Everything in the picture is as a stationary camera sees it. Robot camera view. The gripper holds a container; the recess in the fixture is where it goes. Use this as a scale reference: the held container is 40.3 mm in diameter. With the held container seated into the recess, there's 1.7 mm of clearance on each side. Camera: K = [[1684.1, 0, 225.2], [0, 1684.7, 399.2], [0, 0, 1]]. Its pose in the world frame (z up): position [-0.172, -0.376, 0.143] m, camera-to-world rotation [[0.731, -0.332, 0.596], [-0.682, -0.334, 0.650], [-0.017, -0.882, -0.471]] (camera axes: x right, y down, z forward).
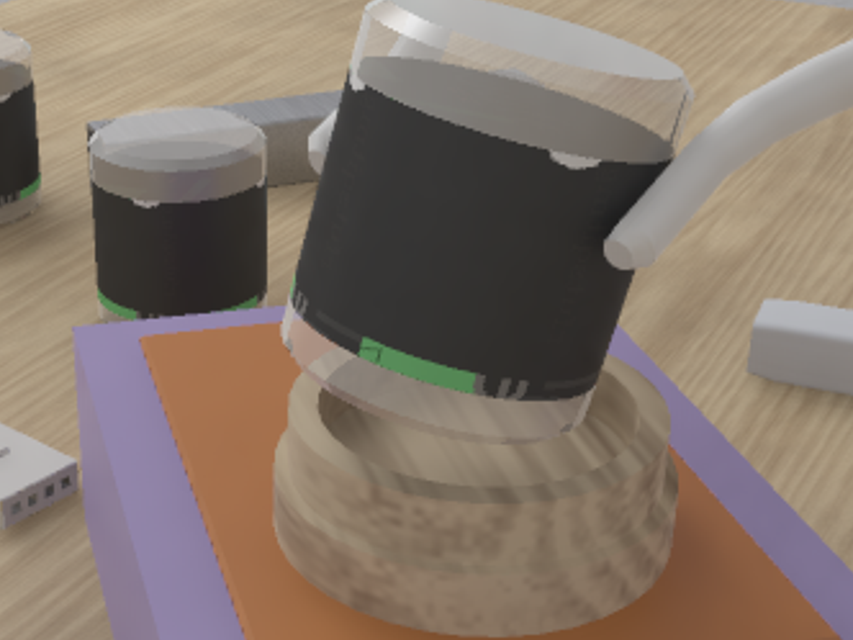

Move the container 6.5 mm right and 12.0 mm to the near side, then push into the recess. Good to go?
Not yet. That move goes the wrong way. Tilt the container's top 13.2° left and 7.4° to the near side, pivoting on its lower end. Shift the container 6.5 mm right and 12.0 mm to the far side. Then slide it straight in.
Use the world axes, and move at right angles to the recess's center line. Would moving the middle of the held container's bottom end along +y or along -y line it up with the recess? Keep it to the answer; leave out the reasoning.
+y
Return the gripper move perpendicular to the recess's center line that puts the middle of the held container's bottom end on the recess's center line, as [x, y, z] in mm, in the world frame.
[13.4, 2.4, 0.0]
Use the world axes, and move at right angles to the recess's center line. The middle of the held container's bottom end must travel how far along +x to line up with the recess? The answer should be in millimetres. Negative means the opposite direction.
13.4
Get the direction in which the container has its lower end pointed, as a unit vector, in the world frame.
[-0.24, 0.10, -0.97]
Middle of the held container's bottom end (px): (428, 380)
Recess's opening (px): (476, 404)
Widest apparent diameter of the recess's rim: 321 px
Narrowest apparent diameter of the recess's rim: 150 px
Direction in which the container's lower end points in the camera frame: [-0.23, 0.90, 0.38]
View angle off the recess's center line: 61.9°
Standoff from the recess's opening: 9.6 mm
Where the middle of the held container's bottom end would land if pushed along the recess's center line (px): (425, 445)
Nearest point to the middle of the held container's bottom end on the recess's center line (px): (480, 342)
